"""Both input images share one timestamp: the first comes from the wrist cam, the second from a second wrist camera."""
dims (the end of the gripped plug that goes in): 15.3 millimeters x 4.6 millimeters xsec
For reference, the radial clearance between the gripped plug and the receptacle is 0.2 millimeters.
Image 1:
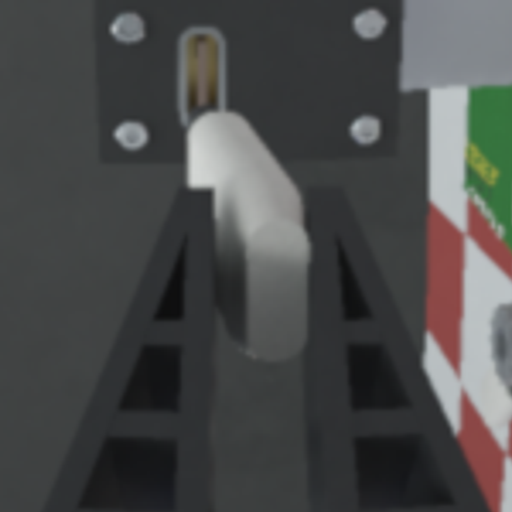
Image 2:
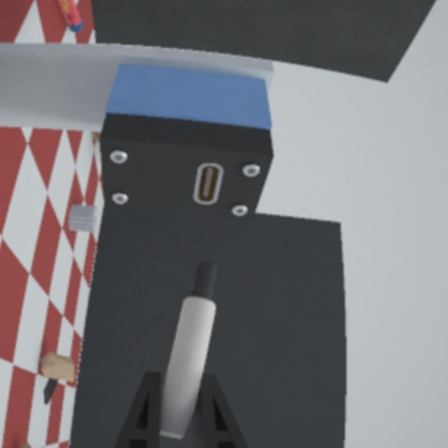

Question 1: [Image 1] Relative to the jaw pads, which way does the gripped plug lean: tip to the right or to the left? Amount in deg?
11° left
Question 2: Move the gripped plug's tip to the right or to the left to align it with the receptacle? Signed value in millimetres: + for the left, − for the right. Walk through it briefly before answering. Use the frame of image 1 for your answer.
Tip at (206, 161), receptacle at (202, 80)
Gap along the axis ≈ 31.0 mm
Pushed straight in, it lands at (202, 79)
Its miss has a component of 0.1 px to the right
Scale that way ≈ 6.37 px/mm
Offset = 0.1 / 6.37 = 0.0 mm
Answer: 0.0
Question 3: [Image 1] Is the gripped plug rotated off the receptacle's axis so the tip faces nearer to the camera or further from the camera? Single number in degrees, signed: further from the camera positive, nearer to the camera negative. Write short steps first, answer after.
Tip at (206, 161)
30 mm back along its center line: (253, 249)
If it were straight, that would be at (213, 281)
The difference has a component of 27.2 px nearer to the camera
At about 8.34 px/mm, that's 27.2 / 8.34 = 3.3 mm
Its rear end leans asin(3.3 / 30) = 6° that way, so its tip points further from the camera
Answer: 6
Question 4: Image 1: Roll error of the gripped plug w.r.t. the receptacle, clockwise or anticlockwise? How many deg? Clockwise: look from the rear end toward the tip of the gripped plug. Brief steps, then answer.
Across its tip, its midline runs from (188, 162) to (224, 159)
Matched to the receptacle, that would run from (188, 162) to (224, 159)
So it's rolled about 0°
Answer: 0°
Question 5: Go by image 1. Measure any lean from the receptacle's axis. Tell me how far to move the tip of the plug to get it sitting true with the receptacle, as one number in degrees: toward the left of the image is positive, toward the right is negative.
-8°
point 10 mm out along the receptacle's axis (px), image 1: (203, 103)
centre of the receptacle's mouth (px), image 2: (207, 184)
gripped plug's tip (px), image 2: (204, 274)
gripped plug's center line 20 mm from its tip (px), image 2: (189, 349)
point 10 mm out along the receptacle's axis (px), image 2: (207, 210)
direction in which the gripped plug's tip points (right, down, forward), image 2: [0.22, -0.84, 0.49]
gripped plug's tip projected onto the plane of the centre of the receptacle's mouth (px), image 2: (207, 184)
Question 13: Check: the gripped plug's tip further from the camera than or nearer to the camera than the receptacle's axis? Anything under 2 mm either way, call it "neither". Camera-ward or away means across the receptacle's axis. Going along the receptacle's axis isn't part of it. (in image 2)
neither
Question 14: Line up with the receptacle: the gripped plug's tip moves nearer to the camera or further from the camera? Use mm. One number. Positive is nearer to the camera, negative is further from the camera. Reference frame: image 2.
0.2
